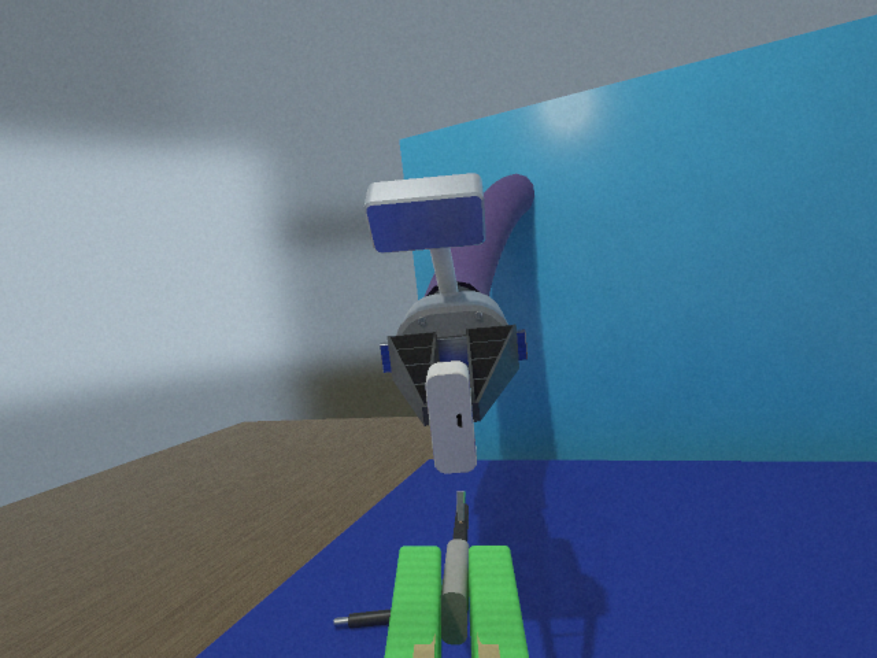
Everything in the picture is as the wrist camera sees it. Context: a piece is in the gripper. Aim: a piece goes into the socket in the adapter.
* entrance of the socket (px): [459, 420]
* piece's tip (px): [463, 498]
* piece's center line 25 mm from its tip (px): [459, 545]
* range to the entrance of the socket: 20.2 cm
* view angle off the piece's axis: 26°
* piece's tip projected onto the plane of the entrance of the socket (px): [462, 428]
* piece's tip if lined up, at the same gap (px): [460, 489]
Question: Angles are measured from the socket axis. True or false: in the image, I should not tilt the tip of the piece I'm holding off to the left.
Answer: False
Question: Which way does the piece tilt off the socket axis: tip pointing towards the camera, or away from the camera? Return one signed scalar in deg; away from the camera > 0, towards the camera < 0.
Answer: +5
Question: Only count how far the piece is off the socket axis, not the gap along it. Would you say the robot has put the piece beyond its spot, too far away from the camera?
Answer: Yes
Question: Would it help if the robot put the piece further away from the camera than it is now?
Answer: No
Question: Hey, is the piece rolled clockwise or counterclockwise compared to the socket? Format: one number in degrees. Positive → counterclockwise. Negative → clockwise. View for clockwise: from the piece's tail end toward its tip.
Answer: -5
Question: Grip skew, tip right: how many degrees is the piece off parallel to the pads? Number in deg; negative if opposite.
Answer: +4
